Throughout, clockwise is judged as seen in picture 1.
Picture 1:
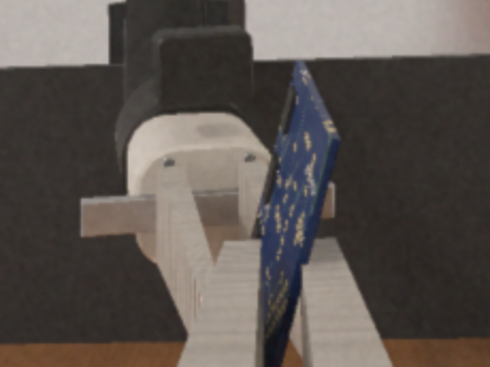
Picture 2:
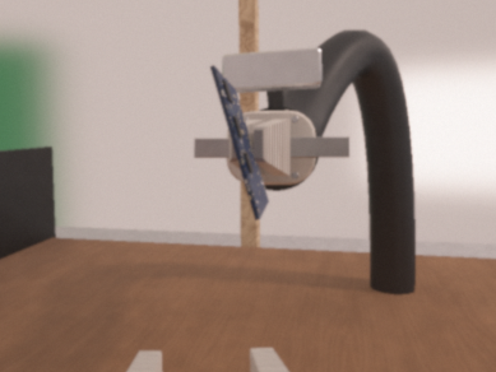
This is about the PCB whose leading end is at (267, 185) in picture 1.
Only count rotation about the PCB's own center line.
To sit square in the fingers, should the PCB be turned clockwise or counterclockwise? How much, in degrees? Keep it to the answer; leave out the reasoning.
counterclockwise, 16°
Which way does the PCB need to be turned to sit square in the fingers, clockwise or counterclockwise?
counterclockwise
